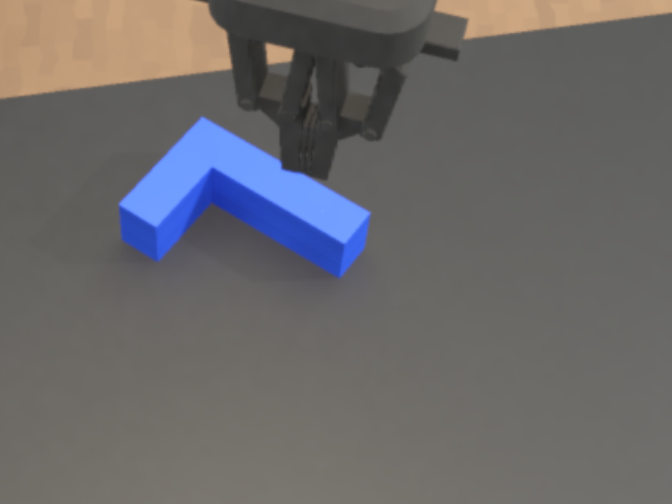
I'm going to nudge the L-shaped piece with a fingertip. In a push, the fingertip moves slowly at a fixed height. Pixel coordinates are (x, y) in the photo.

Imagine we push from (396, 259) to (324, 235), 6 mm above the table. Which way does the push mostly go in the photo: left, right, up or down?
left

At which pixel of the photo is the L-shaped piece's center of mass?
(237, 198)

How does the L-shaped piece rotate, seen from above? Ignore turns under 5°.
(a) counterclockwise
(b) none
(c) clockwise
b
